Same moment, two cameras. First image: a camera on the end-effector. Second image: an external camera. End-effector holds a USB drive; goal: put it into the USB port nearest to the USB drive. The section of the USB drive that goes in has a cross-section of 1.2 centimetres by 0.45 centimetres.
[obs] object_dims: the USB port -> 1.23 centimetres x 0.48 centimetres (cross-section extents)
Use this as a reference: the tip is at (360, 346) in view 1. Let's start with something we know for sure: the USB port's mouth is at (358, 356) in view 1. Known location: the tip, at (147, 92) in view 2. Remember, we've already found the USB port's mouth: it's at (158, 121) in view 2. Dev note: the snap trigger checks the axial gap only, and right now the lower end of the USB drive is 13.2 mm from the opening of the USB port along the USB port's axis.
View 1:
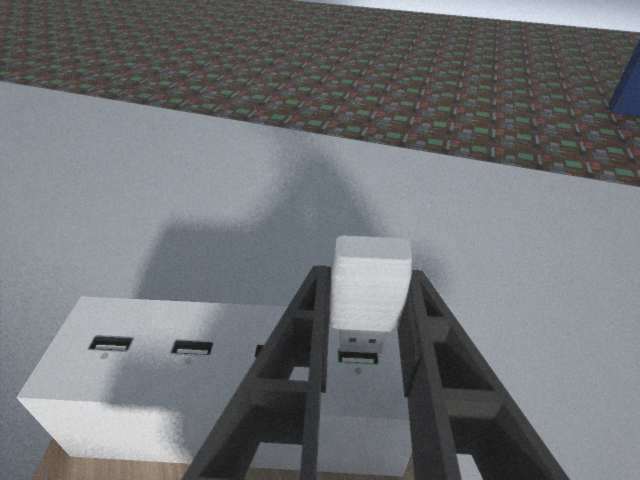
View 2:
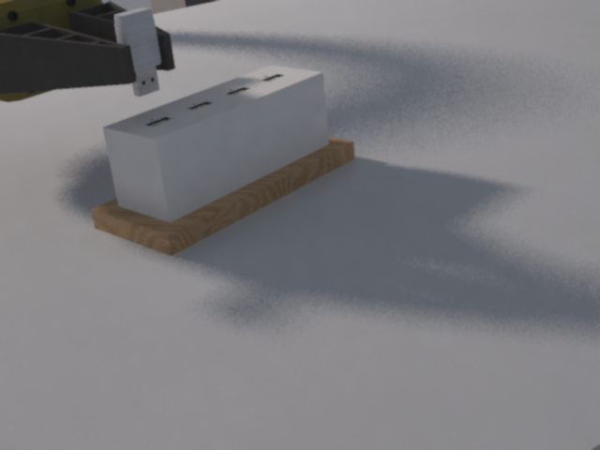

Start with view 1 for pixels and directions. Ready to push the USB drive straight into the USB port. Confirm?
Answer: Not yet. Move the USB drive 5 mm away from the viewer. Then guide it straight in.

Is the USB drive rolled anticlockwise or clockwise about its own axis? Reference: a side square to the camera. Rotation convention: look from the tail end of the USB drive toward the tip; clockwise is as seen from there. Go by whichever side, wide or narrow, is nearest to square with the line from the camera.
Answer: anticlockwise

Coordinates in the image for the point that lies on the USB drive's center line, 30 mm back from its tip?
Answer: (370, 270)

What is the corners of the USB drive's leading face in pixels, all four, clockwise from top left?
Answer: (339, 338), (381, 340), (382, 353), (339, 351)

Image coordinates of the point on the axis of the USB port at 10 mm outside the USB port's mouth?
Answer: (360, 337)

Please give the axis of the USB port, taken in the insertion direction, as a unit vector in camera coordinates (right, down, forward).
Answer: [-0.02, 0.75, 0.66]

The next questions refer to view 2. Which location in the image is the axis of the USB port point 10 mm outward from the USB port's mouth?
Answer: (155, 101)

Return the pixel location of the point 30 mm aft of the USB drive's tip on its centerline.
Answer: (135, 28)

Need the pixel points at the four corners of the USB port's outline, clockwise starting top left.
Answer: (145, 124), (165, 117), (172, 118), (151, 126)

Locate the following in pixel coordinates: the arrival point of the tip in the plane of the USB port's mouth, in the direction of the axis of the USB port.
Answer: (151, 119)

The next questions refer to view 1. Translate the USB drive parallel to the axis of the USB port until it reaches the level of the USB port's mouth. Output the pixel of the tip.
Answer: (357, 371)

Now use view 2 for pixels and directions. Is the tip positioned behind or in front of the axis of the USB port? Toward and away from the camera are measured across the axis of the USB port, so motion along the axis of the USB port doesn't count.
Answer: behind

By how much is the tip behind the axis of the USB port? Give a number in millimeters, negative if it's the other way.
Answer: 5
